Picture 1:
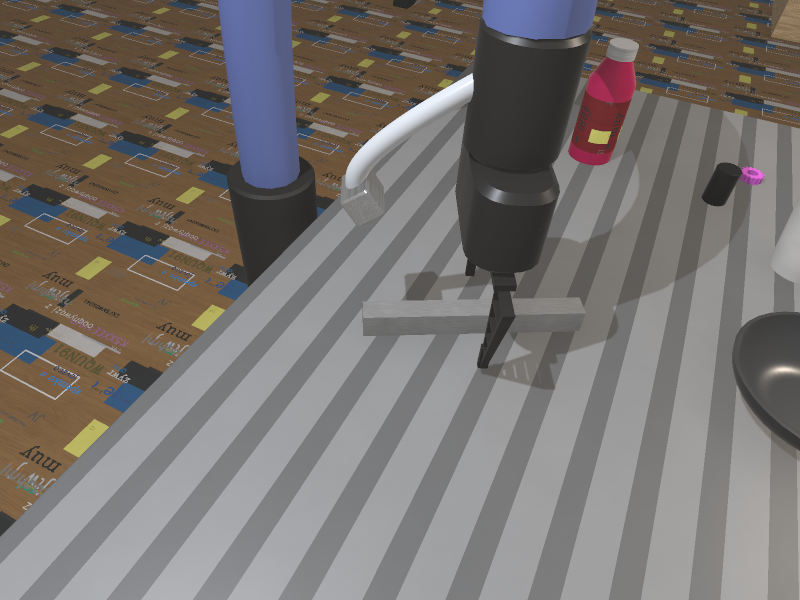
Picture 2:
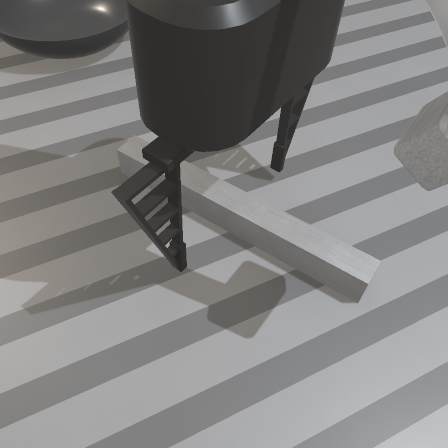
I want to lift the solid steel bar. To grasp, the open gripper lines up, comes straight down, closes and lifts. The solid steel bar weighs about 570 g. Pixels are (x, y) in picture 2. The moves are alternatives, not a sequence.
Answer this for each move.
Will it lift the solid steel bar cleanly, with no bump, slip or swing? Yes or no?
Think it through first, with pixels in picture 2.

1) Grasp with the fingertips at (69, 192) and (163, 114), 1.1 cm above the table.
Way in: clear.
Between the pads: nothing. They close 0.4 cm to the side of it.
Answer: No

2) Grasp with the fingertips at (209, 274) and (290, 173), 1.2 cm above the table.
Way in: clear.
The fingers overlap it by 1.0 cm from their tips.
Width at the pads: 1.8 cm
Once gripped, the pads press on it head-on.
Weight: about 570 g
Center of mass: (236, 211), 1.2 cm horizontally from the middle of where it's gripped
The pads can hold that.
Answer: Yes
